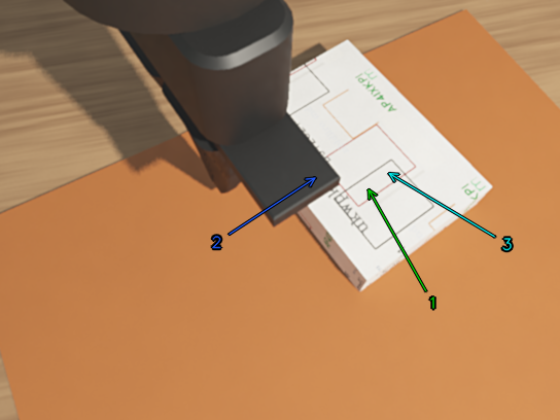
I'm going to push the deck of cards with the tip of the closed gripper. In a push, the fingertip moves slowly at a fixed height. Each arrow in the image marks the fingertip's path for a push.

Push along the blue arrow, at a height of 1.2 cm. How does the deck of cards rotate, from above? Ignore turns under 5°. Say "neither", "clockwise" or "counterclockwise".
neither
